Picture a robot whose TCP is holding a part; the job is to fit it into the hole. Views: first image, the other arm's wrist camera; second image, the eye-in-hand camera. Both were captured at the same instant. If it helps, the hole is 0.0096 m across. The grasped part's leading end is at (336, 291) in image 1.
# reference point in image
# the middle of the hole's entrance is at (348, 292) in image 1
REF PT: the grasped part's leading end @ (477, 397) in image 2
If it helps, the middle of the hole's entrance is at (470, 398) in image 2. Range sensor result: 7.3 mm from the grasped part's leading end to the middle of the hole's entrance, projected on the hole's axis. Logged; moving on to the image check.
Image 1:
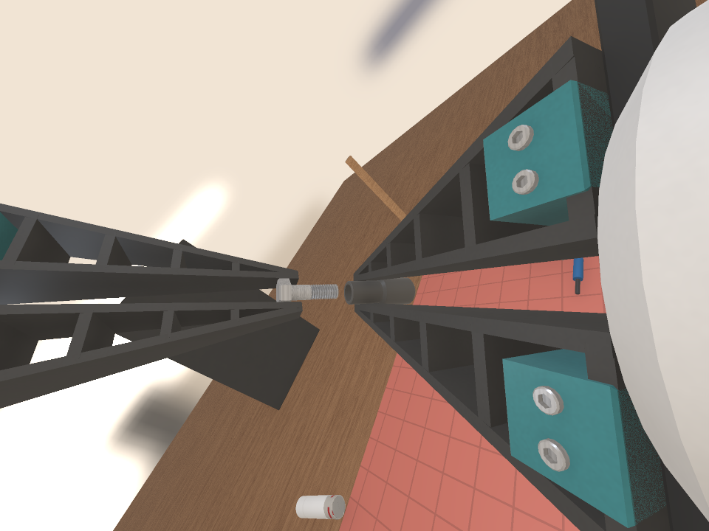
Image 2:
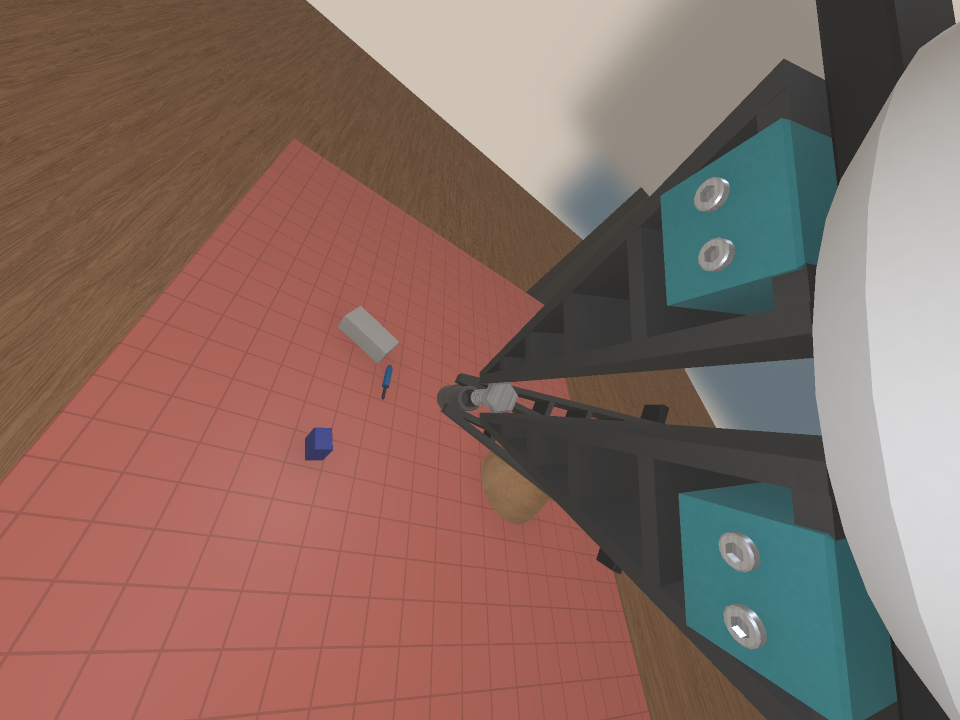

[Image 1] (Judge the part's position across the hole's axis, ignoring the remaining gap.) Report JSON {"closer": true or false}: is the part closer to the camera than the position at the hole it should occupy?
{"closer": true}
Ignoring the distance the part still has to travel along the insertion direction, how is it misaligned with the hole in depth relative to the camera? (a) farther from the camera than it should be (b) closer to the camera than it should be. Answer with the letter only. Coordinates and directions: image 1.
b
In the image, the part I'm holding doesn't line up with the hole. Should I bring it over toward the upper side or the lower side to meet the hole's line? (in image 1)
lower
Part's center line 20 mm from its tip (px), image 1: (298, 292)
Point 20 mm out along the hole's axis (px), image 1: (312, 293)
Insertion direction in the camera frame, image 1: [0.91, 0.01, 0.41]
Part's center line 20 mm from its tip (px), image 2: (493, 397)
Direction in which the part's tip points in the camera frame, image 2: [-0.35, 0.10, 0.93]
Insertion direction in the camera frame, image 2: [-0.35, 0.10, 0.93]
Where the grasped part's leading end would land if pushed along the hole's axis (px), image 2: (472, 397)
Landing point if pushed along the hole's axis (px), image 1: (348, 290)
